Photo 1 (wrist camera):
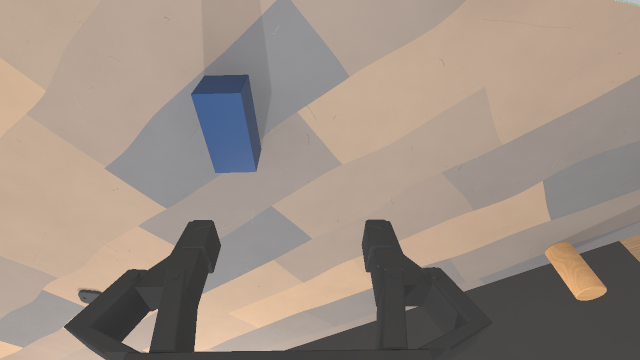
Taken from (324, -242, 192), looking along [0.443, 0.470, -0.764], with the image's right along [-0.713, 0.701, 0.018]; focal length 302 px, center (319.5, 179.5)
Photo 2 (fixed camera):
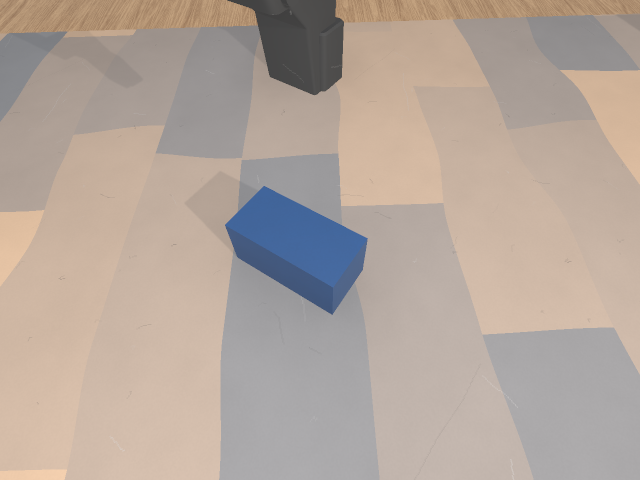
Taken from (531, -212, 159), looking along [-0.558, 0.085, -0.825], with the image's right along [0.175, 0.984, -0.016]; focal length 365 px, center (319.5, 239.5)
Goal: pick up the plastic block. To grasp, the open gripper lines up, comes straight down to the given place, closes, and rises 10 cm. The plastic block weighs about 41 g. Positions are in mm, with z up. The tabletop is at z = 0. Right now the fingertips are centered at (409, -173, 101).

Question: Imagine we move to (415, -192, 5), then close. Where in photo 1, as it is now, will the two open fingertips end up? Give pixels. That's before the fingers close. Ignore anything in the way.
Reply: (223, 115) and (321, 115)

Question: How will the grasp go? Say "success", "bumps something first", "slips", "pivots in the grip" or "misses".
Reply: bumps something first

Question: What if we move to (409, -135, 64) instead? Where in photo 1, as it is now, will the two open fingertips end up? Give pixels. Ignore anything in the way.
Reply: (285, 215) and (395, 214)

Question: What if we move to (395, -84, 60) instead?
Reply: (357, 236) and (454, 236)

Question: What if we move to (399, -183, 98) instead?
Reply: (213, 206) and (365, 206)

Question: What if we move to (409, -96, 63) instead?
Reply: (329, 240) and (427, 240)

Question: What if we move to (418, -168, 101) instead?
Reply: (216, 247) and (355, 247)

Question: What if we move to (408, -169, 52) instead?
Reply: (244, 171) and (358, 171)

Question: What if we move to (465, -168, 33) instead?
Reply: (203, 199) and (296, 199)

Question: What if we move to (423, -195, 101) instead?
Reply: (158, 225) and (308, 225)
